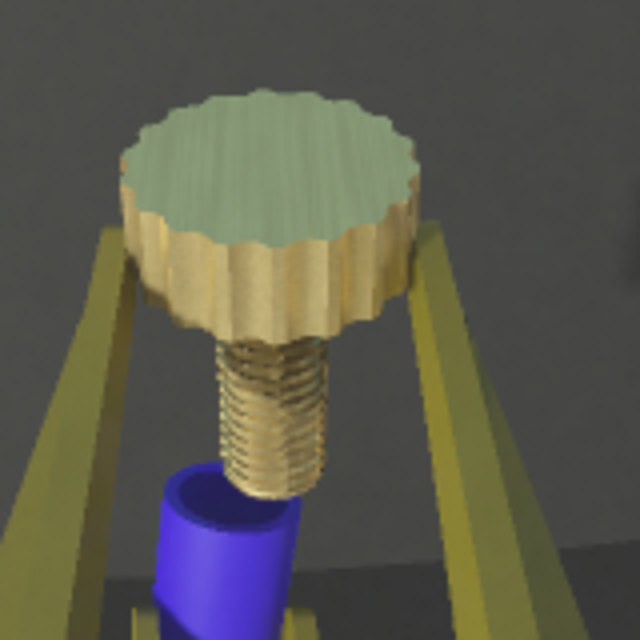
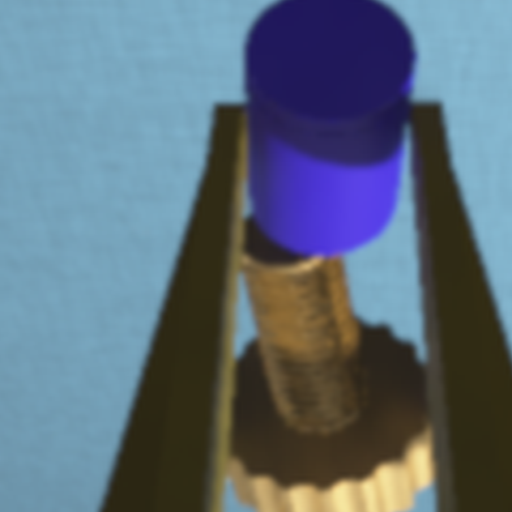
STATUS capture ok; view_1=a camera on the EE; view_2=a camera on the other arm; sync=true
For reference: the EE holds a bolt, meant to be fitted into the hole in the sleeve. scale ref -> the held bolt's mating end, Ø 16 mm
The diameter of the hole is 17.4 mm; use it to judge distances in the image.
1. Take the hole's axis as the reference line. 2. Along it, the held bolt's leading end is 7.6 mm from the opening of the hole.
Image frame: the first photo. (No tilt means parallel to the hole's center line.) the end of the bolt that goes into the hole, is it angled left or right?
right

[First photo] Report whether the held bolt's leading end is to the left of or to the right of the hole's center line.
Right

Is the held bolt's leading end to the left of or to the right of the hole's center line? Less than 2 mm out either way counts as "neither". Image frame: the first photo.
Right

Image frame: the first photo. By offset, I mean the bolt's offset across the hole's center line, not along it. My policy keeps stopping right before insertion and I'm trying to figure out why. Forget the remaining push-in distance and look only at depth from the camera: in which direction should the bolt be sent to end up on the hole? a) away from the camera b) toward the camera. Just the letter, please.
a

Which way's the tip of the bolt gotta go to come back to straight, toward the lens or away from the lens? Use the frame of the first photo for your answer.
Toward

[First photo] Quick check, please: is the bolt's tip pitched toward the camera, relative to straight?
No
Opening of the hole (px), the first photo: (233, 496)
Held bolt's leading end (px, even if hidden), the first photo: (274, 464)
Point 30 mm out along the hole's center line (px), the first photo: (254, 323)
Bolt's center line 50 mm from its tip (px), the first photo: (270, 190)
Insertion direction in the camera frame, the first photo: [-0.11, 0.96, 0.24]
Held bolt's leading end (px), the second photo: (285, 231)
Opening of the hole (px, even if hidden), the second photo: (323, 190)
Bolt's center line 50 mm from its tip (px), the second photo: (328, 432)
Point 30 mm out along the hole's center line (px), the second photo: (318, 289)
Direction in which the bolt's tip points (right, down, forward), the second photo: [-0.14, -0.81, -0.56]
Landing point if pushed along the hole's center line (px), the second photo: (285, 204)
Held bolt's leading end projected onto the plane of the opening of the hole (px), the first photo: (268, 506)

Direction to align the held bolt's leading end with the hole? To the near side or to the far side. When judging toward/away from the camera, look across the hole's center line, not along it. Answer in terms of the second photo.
Far side

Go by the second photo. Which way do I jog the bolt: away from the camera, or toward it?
away
